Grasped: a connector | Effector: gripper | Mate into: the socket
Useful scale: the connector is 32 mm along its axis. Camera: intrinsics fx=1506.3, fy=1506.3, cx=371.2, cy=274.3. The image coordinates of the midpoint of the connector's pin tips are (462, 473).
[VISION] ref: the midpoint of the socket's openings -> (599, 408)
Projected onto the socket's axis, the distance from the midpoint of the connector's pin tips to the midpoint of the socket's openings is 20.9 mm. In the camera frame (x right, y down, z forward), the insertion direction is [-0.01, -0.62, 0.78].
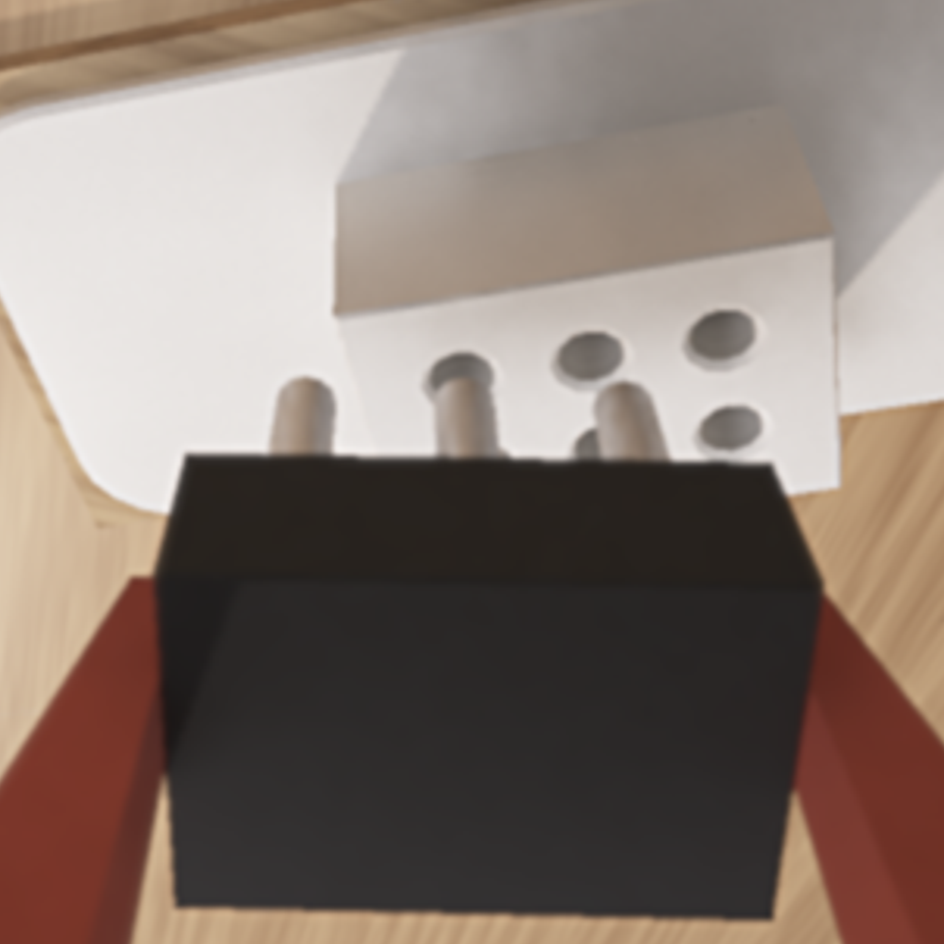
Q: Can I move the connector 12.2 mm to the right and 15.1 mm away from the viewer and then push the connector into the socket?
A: Not yet. Swing the connector's tail end 15 degrees away from the viewer, pivoting on its leading end. Twist it 12 degrees anticlockwise, as seen from its tail end. Then make that move, and guide it straight in.
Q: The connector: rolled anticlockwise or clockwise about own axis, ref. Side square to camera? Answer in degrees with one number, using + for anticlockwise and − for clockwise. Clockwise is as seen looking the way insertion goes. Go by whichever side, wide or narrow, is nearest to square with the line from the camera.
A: -5
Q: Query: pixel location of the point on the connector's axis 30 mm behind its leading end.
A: (478, 739)
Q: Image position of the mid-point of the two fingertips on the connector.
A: (473, 615)
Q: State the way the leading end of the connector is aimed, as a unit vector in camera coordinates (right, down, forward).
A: [0.02, -0.40, 0.91]
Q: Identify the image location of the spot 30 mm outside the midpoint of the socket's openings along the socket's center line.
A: (647, 674)
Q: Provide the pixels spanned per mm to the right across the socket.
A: 10.8
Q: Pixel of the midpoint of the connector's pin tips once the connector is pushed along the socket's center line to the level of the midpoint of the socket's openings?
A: (449, 301)
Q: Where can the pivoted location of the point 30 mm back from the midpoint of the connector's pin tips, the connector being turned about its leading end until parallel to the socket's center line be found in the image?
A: (487, 826)
